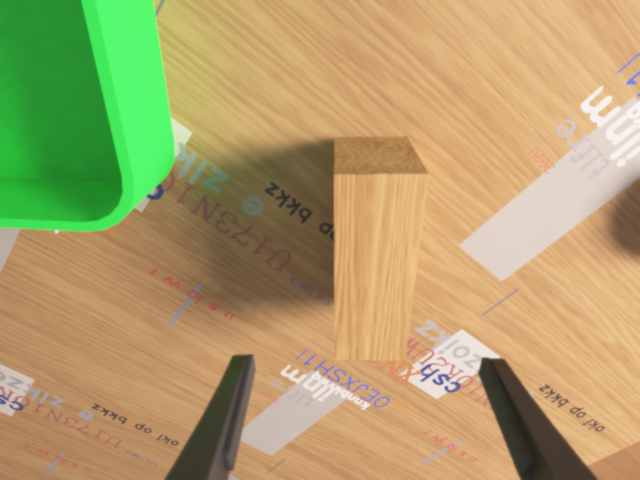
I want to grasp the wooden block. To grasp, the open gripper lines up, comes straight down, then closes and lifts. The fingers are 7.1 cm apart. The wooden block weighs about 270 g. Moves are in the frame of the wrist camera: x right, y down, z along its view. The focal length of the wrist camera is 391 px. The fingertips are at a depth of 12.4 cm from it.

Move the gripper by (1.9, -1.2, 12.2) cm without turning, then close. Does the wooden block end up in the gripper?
Yes
